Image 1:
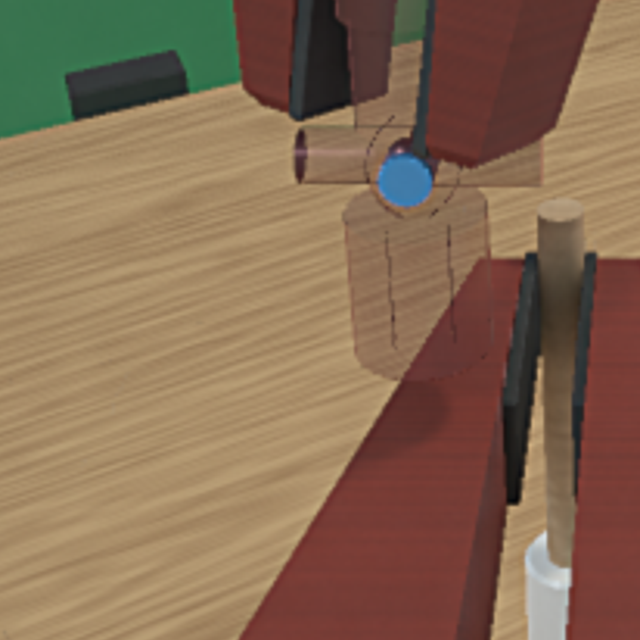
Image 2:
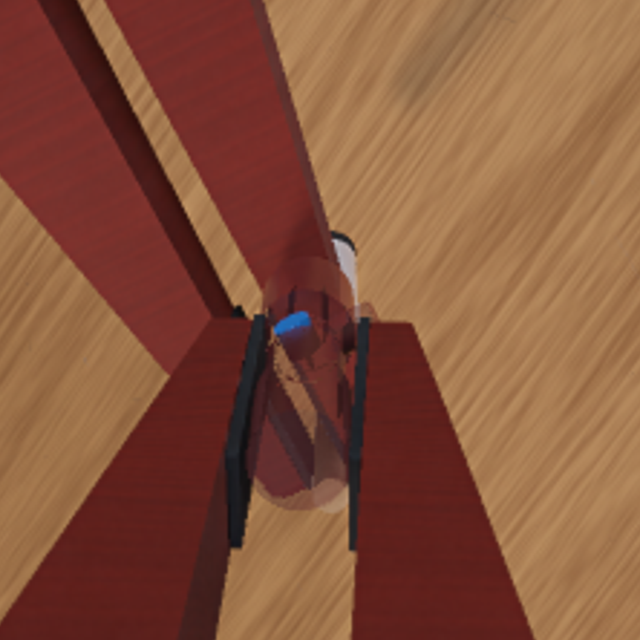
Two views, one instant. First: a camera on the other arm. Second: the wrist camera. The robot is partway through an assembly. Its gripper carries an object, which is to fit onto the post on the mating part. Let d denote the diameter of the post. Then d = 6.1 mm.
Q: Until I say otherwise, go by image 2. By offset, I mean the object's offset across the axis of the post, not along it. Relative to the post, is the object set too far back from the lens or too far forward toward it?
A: Too far forward toward the lens, 34.5 mm.
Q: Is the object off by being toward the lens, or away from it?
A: Toward the lens, 34.5 mm.
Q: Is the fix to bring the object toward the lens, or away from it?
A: Away from the lens, 34.5 mm.
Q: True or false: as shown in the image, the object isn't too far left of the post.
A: False
